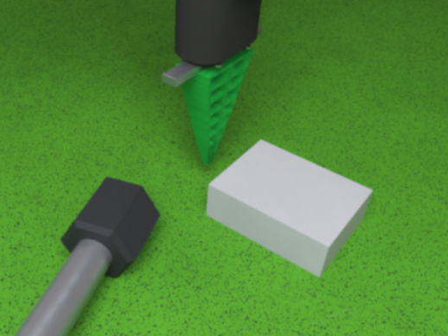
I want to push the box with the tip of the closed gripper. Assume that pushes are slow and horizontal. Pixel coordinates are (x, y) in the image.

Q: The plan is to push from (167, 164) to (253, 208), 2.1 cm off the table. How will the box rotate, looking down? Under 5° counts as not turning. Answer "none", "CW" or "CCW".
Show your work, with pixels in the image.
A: In the image, it goes mostly right.
The center of mass is at (287, 202). Projected to the push's height, it's at (289, 196).
The push's line passes below the center of mass.
Pushing right, below the center of mass, turns it counterclockwise.
Answer: CCW
